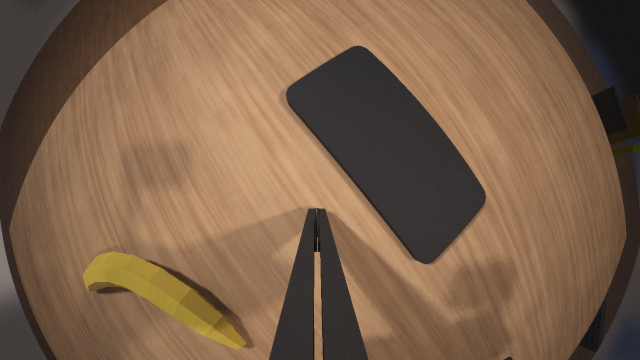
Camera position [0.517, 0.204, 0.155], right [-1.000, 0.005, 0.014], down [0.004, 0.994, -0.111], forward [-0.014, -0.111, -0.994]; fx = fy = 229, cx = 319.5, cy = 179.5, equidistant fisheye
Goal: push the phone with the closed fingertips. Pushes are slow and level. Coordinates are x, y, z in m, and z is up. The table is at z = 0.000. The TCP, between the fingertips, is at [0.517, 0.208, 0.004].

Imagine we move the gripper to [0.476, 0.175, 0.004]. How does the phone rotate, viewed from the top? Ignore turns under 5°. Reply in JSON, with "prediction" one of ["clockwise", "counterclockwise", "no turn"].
{"prediction": "no turn"}

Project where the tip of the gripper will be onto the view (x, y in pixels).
[375, 162]

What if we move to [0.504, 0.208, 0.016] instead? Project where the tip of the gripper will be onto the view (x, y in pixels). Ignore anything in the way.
[337, 212]
